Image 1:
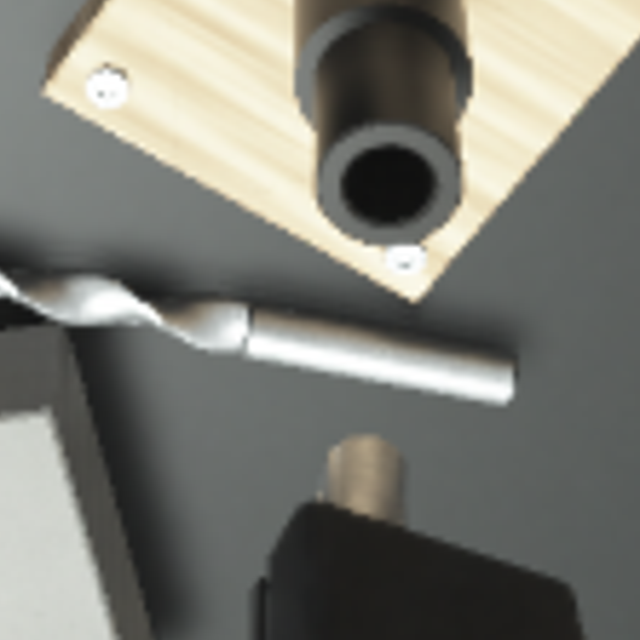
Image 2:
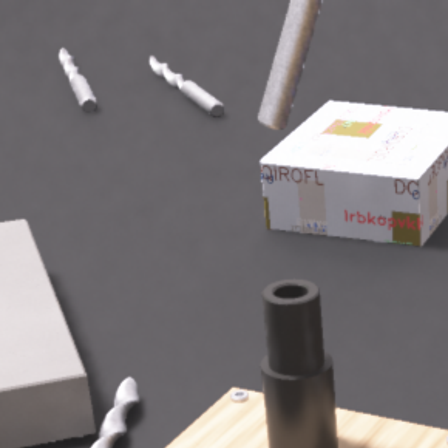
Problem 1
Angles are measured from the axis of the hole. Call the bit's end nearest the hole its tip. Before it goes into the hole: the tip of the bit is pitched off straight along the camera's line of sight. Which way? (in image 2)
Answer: Toward the lens
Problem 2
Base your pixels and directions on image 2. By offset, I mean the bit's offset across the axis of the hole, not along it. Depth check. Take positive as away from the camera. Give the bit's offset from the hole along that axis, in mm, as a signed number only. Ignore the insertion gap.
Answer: +2.9
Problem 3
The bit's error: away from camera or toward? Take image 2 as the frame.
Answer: Away from the camera.
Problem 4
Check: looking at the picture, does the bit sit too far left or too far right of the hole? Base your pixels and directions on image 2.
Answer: Too far left
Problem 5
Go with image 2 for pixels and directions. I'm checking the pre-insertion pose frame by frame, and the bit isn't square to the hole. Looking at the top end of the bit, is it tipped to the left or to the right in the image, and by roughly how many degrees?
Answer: To the right, about 20°
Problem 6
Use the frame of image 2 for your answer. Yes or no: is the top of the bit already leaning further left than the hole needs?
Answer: no
